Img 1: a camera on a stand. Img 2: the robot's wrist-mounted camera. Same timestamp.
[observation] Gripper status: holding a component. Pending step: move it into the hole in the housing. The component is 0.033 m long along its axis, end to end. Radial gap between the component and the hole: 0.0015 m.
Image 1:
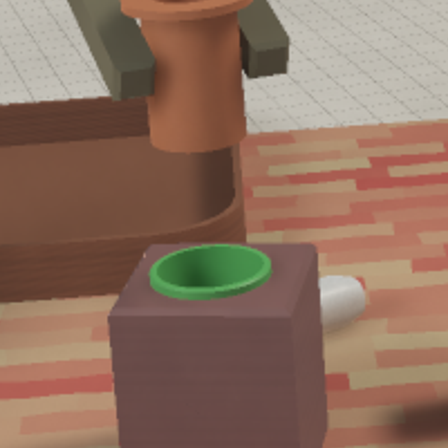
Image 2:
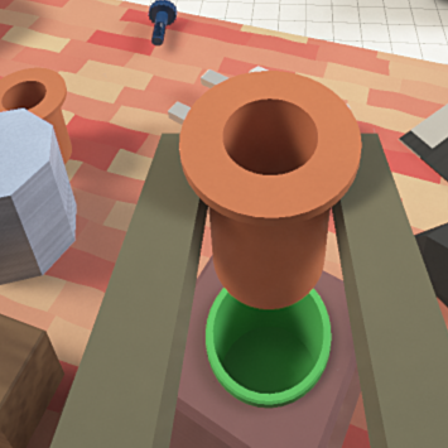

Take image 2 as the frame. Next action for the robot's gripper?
It's lined up and straight, so push it straight in.
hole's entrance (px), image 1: [210, 266]
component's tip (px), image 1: [199, 136]
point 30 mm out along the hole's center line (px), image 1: [200, 142]
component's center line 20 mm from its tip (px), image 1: [191, 51]
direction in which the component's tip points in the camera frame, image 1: [0.06, 0.96, 0.26]
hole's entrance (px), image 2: [268, 328]
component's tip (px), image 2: [268, 250]
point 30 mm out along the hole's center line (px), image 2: [268, 252]
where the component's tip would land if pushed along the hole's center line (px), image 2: [269, 329]
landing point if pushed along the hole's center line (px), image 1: [209, 266]
